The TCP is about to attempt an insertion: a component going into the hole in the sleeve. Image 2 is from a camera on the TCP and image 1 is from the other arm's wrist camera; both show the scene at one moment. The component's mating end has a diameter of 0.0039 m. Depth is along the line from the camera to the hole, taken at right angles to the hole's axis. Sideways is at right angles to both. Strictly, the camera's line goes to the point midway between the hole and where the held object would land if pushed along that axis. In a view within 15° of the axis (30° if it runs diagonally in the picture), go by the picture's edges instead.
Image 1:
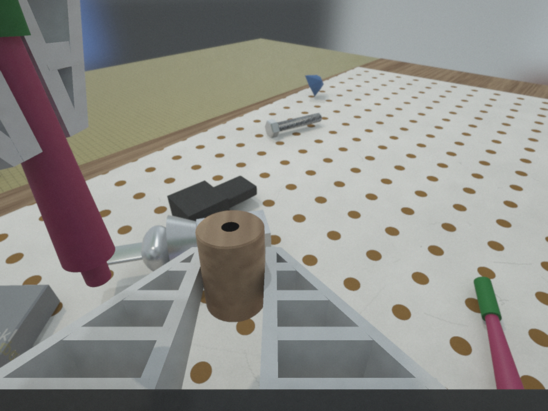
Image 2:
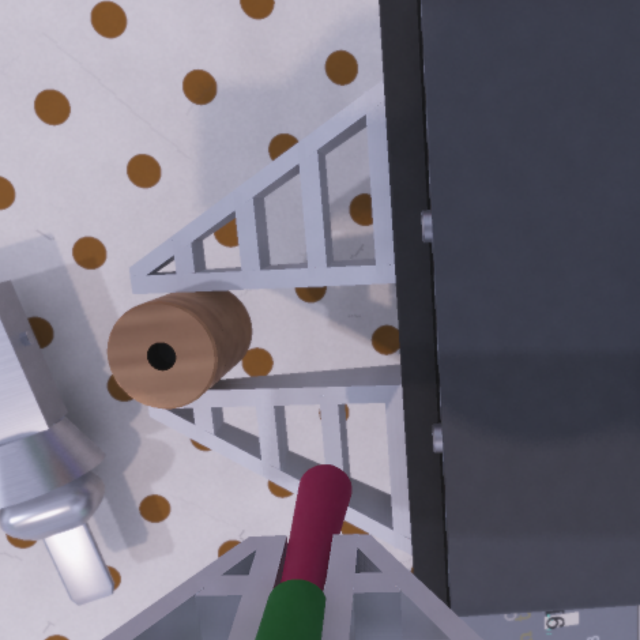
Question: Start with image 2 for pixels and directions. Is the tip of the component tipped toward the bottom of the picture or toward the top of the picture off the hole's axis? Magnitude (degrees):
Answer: up, 1 degree
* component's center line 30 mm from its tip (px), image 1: [18, 88]

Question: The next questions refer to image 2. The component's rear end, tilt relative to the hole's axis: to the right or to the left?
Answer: right

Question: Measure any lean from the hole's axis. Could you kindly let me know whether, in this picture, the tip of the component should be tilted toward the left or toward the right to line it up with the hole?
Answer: The tip should be tilted toward the right.
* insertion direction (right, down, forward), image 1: [0.00, 0.87, 0.49]
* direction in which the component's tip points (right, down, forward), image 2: [-0.03, -0.24, 0.97]
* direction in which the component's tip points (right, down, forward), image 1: [0.02, 0.86, 0.52]
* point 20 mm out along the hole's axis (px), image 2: [106, 389]

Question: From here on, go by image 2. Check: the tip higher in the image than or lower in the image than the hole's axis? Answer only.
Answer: lower
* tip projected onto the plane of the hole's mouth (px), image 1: [108, 304]
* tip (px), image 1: [99, 279]

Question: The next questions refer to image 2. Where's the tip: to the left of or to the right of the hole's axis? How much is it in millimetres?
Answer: right, 26 mm

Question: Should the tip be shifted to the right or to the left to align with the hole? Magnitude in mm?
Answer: left, 26 mm
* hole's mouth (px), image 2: [161, 356]
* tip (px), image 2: [328, 476]
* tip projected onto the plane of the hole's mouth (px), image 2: [333, 462]
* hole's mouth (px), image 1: [230, 226]
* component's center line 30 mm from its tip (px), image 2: [303, 580]

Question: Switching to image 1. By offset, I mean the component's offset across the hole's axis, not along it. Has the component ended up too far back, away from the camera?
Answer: No

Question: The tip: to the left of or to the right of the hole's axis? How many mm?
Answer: left, 26 mm

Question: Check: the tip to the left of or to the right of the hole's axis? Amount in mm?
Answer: left, 26 mm
